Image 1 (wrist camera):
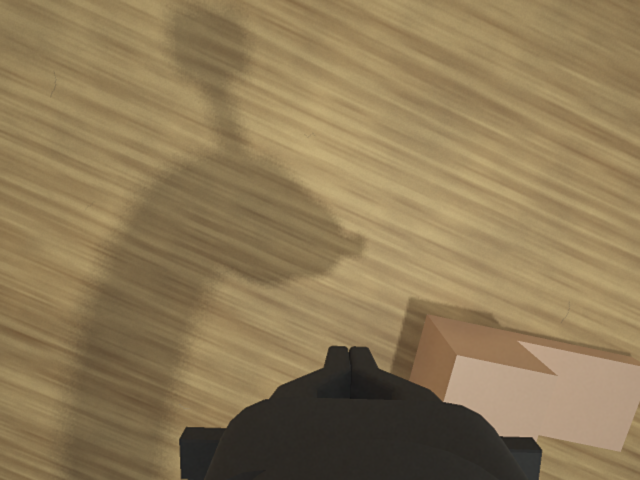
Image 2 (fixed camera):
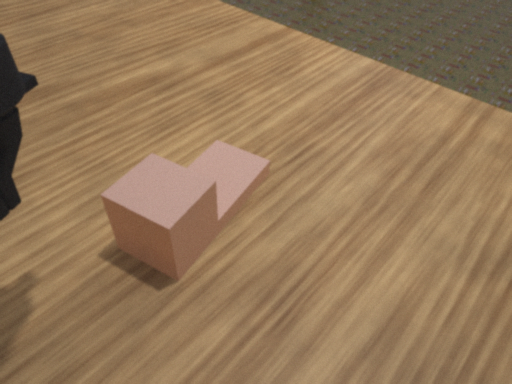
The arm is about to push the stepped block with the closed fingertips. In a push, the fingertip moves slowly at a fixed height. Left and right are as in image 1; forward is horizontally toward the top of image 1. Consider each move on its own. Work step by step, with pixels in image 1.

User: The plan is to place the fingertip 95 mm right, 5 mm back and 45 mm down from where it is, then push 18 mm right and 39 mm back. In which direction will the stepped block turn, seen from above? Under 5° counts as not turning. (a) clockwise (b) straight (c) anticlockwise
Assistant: Center of mass: (500, 388)
Path: (532, 336) to (560, 407)
Looking along the push, its line passes 18 mm left of the center of mass.
Pushing on the left turns it clockwise.
Answer: a

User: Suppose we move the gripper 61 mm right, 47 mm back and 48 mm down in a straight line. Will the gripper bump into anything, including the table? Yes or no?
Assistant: Path of the gripper's tip: (348, 369) to (457, 409)
Height above the table: 98 mm to 51 mm
After 77 mm, a finger hits the stepped block at (447, 423).
Answer: Yes
